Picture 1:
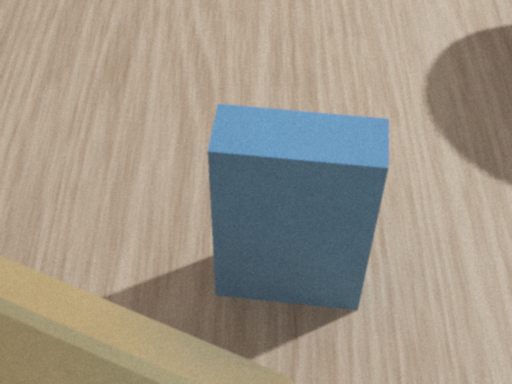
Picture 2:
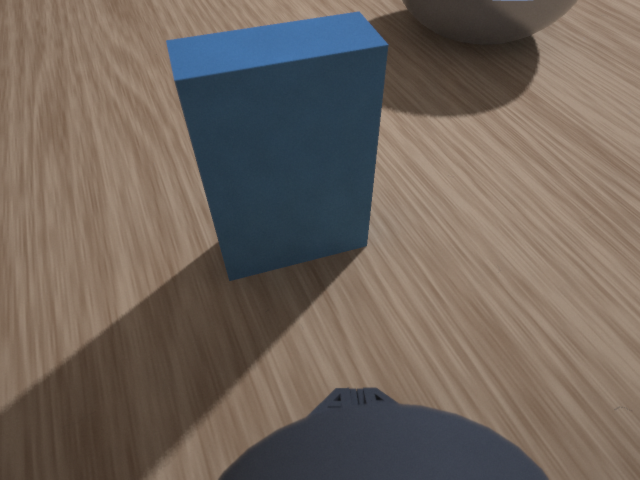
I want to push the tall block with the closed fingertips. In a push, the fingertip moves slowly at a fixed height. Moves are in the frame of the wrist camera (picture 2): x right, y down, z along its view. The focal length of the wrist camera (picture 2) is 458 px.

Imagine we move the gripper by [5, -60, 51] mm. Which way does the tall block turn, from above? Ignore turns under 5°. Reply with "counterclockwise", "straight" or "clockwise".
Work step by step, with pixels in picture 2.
The push goes from [356, 404] to [358, 219].
In picture 2, it goes mostly up.
The center of mass is at [286, 163]. Projected to the push's height, it's at [291, 231].
The push's line passes right of the center of mass.
Pushing up, right of the center of mass, turns it counterclockwise.
Answer: counterclockwise
